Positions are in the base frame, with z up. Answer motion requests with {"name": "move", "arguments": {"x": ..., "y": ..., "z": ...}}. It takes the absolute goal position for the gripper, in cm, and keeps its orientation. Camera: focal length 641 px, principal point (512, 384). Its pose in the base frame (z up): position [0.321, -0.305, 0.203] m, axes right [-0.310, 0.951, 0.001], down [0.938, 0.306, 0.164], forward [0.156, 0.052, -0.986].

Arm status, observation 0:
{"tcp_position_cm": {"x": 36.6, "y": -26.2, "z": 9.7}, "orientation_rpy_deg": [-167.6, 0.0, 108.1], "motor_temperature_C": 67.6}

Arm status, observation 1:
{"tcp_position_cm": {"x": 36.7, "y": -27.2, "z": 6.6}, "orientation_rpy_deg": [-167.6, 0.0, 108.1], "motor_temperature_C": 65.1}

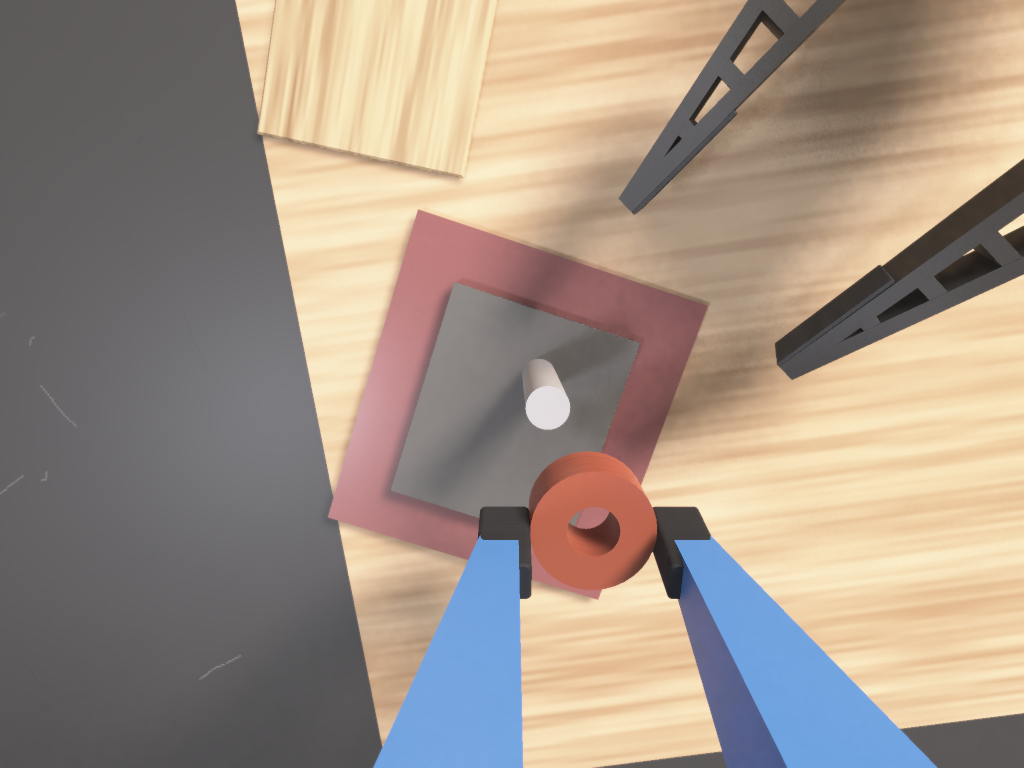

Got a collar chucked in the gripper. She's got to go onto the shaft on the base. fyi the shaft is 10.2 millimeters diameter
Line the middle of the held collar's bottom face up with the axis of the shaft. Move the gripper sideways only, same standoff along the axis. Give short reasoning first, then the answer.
Now at {"x": 36.7, "y": -27.2, "z": 6.6}
Move by {"x": -1.9, "y": -1.6, "z": 0.0}
x: 36.7 - 1.9 = 34.8
y: -27.2 - 1.6 = -28.8
z: 6.6 + 0.0 = 6.6
Answer: {"name": "move", "arguments": {"x": 34.8, "y": -28.8, "z": 6.6}}
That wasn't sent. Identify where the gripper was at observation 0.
{"x": 36.6, "y": -26.2, "z": 9.7}
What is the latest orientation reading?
[-167.6, 0.0, 108.1]
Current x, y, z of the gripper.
{"x": 36.7, "y": -27.2, "z": 6.6}
